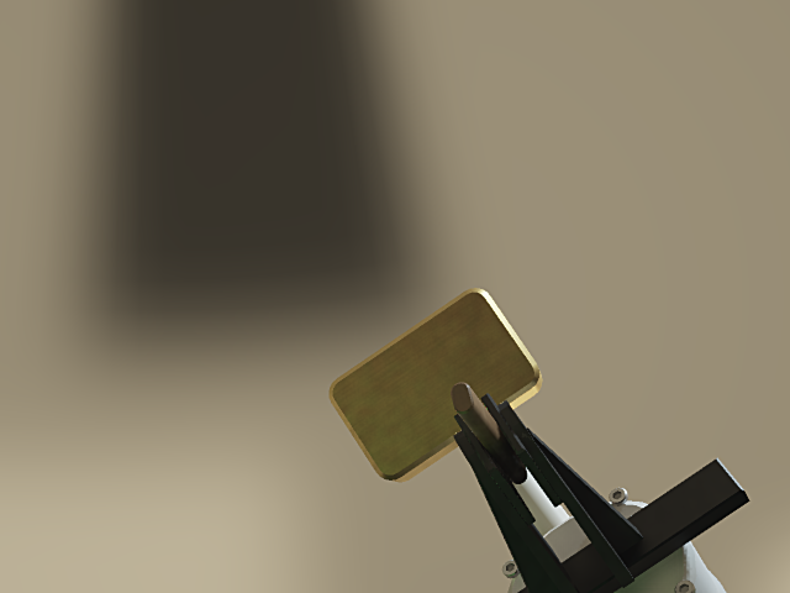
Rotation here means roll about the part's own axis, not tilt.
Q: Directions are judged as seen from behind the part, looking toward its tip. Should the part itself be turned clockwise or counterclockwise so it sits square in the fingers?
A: Clockwise
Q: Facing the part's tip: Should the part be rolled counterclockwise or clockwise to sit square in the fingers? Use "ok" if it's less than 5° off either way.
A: Counterclockwise
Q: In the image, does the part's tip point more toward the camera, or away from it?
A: Toward
